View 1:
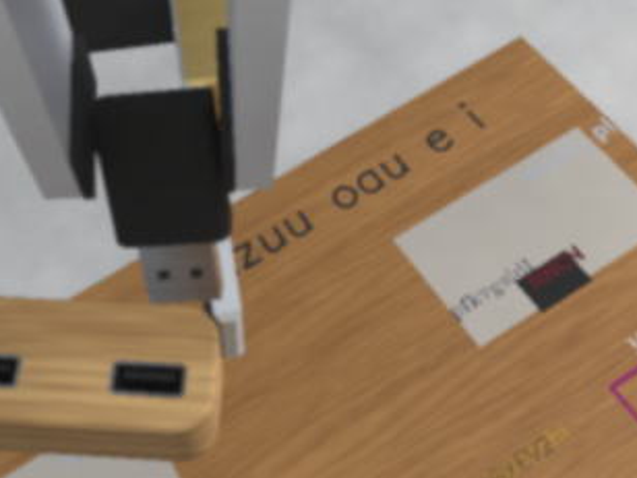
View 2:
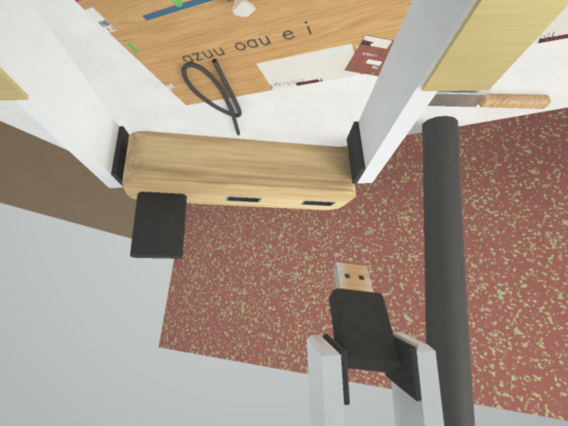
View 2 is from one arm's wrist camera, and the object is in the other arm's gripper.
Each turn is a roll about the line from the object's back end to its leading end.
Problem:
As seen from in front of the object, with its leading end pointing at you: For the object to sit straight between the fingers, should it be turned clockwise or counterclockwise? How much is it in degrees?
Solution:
Clockwise, 6 deg
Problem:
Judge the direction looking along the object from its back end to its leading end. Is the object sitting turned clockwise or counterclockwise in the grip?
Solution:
Clockwise
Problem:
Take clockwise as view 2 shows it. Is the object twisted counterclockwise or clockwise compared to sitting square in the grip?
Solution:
Clockwise
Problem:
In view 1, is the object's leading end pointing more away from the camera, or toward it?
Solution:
Away
